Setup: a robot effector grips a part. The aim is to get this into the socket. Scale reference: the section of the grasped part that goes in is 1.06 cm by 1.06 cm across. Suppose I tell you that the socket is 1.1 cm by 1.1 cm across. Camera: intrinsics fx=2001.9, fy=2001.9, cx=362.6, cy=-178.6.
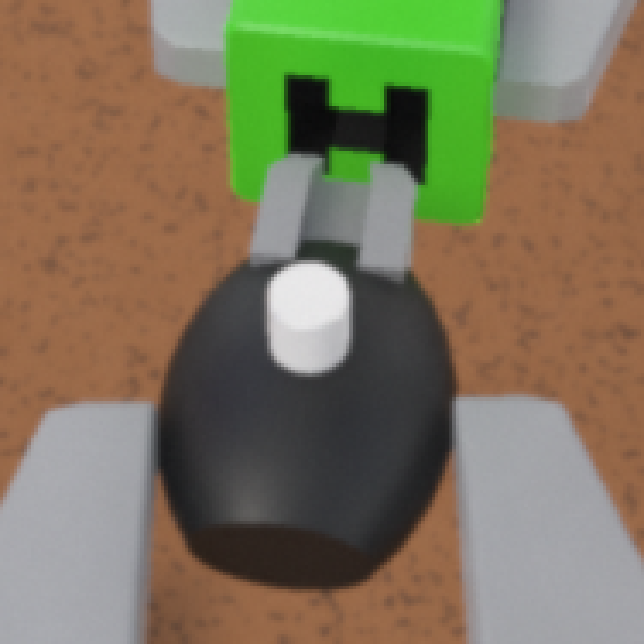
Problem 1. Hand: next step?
It's lined up and straight, so push it straight in.
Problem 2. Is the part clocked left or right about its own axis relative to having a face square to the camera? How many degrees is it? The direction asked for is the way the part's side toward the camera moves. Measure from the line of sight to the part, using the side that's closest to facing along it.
6.8 degrees left
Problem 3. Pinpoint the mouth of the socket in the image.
(356, 130)
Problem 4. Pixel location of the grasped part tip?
(347, 196)
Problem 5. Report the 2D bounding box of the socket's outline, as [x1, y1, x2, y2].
[284, 74, 430, 184]
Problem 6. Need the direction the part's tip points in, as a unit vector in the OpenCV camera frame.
[0.14, -0.63, 0.77]
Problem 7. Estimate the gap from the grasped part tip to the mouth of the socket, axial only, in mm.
6.5
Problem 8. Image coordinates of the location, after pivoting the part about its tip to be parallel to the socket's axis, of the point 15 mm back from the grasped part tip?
(315, 366)
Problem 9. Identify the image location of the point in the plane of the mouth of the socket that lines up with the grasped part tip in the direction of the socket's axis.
(359, 131)
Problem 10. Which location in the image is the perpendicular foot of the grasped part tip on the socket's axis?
(344, 195)
